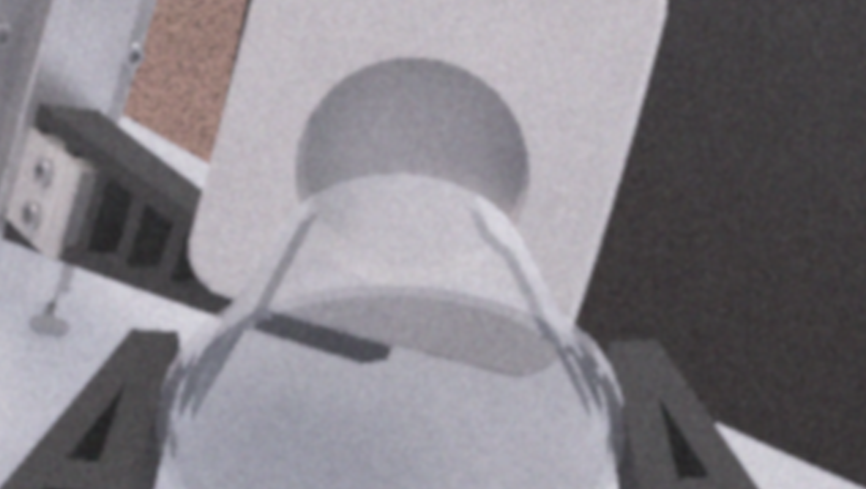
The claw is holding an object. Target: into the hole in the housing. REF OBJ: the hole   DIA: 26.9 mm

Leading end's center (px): [396, 280]
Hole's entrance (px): [411, 174]
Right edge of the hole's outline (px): [529, 174]
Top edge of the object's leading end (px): [397, 173]
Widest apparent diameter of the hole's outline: 235 px
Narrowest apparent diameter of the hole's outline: 228 px
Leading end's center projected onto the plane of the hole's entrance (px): [409, 226]

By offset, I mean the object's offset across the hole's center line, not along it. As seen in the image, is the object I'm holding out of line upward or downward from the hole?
downward

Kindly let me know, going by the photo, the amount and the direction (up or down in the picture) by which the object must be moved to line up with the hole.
Up, 6.1 mm

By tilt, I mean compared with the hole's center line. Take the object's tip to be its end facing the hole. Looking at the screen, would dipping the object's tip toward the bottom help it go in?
Yes

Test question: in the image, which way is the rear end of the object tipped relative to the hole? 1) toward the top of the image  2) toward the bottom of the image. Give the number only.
2

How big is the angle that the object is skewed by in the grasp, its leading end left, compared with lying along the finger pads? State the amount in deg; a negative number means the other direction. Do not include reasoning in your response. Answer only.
0

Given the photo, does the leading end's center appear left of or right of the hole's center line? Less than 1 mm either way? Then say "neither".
neither

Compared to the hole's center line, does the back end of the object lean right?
Yes

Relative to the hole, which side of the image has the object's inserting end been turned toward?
Left
